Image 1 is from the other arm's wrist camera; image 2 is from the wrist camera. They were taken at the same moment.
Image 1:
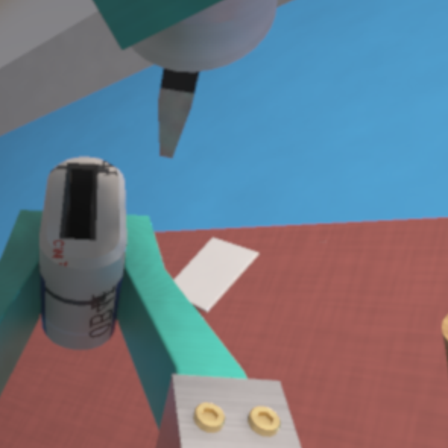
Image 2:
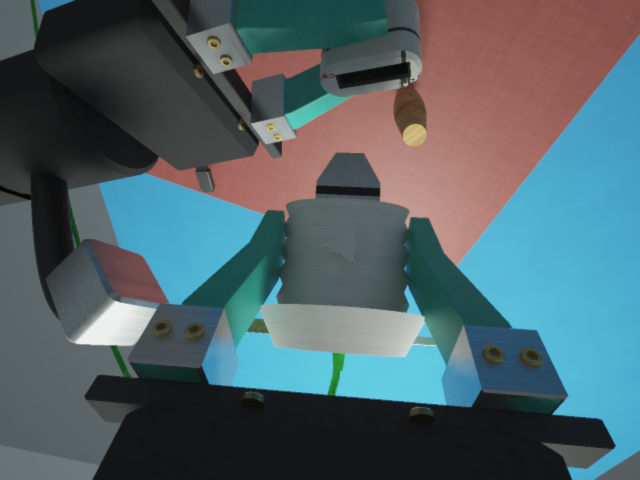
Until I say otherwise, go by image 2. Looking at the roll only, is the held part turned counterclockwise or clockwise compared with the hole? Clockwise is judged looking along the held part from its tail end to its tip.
clockwise
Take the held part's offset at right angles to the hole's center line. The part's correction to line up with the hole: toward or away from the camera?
Toward
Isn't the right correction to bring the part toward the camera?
Yes
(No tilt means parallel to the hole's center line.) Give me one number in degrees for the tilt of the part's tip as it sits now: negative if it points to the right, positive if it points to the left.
-2°
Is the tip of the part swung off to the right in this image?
Yes.
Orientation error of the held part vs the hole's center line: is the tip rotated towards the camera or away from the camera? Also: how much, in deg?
towards, 1°
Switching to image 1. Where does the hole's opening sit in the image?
[80, 198]
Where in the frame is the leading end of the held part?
[170, 139]
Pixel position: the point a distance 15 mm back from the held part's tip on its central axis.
[187, 55]
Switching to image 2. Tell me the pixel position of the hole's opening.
[372, 76]
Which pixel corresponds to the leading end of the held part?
[349, 154]
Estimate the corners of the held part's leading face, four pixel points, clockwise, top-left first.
[336, 152], [364, 153], [363, 156], [336, 155]
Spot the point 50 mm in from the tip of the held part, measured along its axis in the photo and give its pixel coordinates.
[343, 276]
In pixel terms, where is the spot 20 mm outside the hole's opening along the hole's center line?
[373, 121]
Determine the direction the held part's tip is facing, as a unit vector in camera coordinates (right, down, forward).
[0.07, -0.96, 0.28]
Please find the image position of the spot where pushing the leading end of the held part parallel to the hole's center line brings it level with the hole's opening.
[350, 107]
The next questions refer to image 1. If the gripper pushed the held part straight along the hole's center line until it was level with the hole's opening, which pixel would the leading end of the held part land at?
[153, 236]
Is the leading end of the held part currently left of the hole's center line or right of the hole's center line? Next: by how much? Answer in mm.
right, 16.2 mm
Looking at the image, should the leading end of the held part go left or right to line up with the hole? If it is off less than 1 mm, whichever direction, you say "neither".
left
